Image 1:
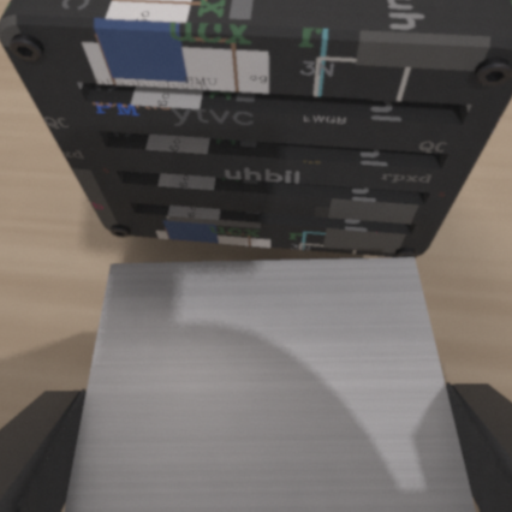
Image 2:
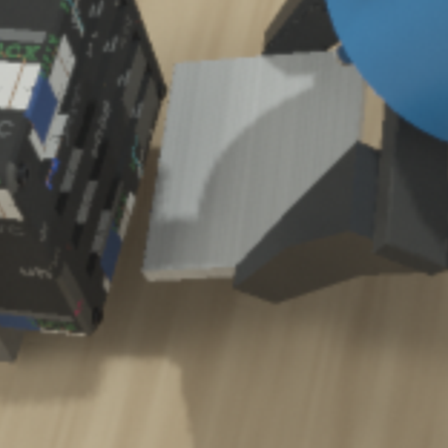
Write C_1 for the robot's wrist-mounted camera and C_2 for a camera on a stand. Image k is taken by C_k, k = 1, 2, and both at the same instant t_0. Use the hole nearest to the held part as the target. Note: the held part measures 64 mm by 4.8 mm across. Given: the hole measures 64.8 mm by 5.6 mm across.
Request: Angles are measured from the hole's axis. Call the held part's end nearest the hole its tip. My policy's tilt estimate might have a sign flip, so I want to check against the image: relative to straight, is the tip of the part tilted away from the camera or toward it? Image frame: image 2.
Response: The tip is tilted away from the camera.

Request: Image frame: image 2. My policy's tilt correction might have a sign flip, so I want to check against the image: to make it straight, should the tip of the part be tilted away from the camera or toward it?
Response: The tip should be tilted toward the camera.

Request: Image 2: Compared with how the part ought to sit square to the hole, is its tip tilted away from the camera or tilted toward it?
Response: Away from the camera

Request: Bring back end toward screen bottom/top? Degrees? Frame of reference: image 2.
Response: Toward screen bottom, 8.9°

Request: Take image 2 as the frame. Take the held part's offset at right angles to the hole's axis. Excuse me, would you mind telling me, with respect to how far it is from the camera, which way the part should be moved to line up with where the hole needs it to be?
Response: Farther from the camera

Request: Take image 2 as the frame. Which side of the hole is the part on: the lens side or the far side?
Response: the lens side
